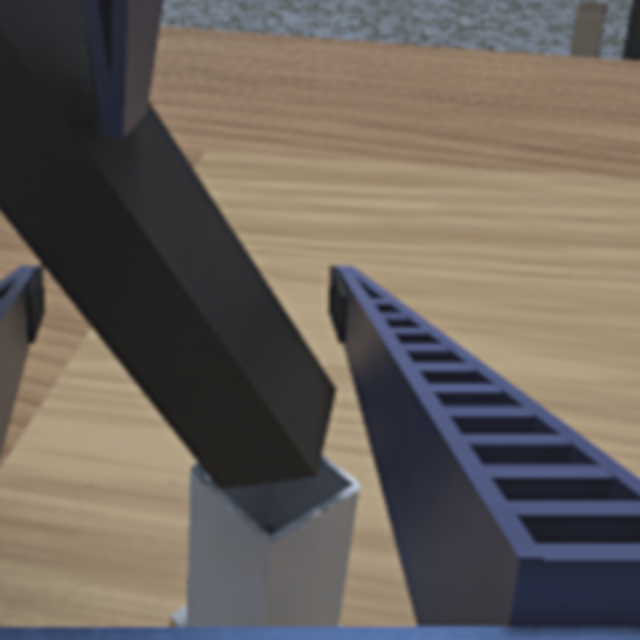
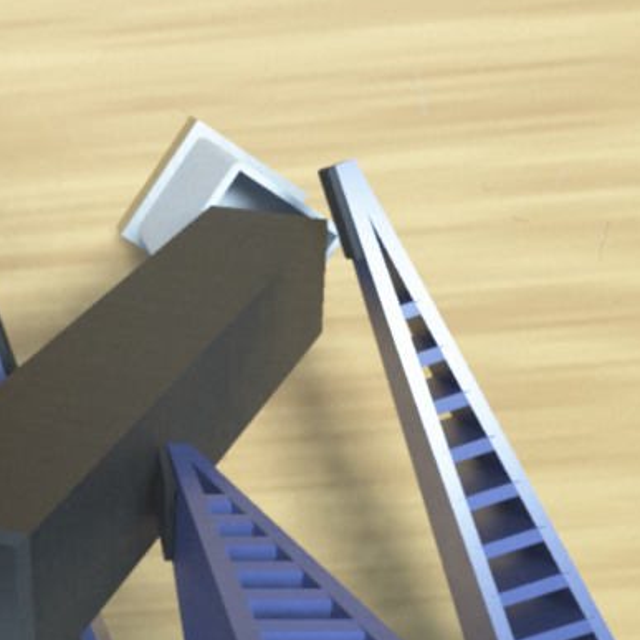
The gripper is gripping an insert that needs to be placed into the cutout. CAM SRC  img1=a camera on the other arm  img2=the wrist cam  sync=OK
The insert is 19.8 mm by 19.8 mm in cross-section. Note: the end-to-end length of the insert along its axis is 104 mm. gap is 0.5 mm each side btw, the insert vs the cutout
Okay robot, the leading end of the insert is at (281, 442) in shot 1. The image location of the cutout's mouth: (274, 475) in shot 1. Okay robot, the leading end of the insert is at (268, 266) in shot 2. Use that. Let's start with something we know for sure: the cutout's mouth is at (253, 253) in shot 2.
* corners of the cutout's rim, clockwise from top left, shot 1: (195, 467), (278, 423), (354, 484), (270, 536)
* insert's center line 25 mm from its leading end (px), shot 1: (212, 346)
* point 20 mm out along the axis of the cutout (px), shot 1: (281, 391)
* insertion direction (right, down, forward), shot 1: [-0.02, 0.87, 0.50]
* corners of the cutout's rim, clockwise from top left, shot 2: (239, 169), (337, 235), (267, 335), (169, 271)
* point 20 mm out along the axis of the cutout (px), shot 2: (277, 276)
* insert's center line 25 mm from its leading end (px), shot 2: (214, 323)
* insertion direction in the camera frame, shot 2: [-0.04, -0.29, 0.96]
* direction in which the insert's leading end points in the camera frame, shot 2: [0.46, -0.42, 0.78]
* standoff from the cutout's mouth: 9 mm
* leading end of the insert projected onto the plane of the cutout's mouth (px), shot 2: (258, 256)
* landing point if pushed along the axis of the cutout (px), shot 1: (278, 478)

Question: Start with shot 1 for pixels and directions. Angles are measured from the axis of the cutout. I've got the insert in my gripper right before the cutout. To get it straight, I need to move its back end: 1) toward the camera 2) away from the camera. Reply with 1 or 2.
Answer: 2

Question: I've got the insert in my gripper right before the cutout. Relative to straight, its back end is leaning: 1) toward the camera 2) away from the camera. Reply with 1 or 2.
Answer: 1

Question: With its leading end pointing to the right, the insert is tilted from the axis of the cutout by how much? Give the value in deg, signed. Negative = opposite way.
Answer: 31

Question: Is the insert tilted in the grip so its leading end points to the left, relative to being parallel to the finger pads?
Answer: no

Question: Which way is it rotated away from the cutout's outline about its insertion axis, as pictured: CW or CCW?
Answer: CCW
